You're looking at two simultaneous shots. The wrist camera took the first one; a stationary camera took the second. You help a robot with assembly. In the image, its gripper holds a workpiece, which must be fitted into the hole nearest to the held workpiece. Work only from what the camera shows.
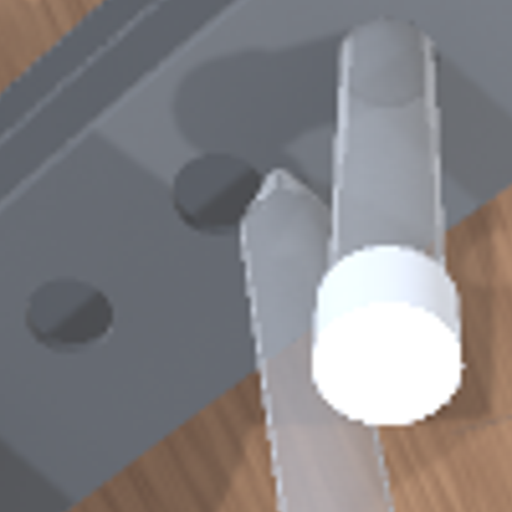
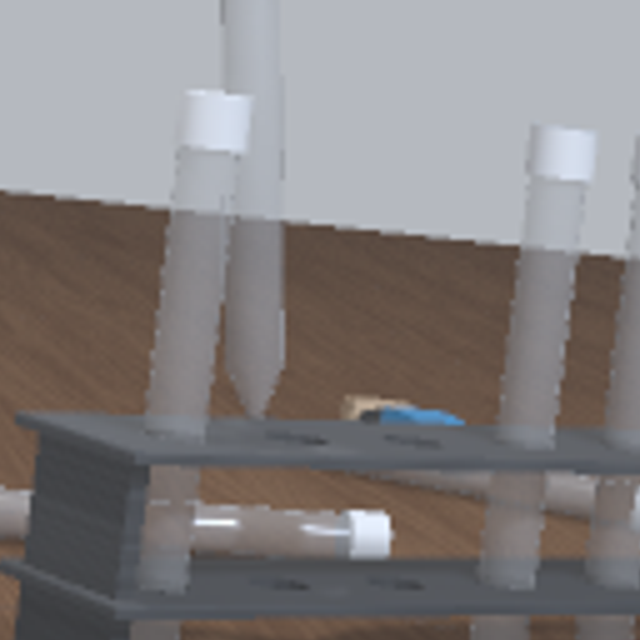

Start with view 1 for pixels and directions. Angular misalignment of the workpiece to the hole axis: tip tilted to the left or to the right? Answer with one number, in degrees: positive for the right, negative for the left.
-10

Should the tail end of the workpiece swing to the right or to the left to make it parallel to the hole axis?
Left

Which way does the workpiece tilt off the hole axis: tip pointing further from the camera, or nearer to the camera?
Nearer

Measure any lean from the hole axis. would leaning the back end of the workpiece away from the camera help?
no

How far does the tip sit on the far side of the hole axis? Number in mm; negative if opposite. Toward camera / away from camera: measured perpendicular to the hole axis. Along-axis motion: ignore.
-4

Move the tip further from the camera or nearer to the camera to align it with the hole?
Further

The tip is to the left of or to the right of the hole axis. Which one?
Right

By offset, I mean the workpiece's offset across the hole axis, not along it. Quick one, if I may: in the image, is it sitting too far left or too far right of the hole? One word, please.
right
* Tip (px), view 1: (279, 178)
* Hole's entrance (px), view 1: (219, 195)
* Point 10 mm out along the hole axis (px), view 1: (210, 251)
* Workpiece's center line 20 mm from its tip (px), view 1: (304, 323)
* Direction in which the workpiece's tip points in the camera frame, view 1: [-0.16, -0.78, 0.61]
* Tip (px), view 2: (254, 416)
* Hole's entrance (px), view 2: (296, 438)
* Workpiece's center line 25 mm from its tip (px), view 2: (253, 235)
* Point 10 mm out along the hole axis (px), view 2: (305, 367)
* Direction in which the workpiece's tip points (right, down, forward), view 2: [0.01, 1.00, -0.08]
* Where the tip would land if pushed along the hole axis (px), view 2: (252, 435)
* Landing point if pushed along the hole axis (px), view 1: (280, 164)

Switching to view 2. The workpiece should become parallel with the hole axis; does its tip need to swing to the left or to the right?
Left

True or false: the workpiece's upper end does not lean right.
true
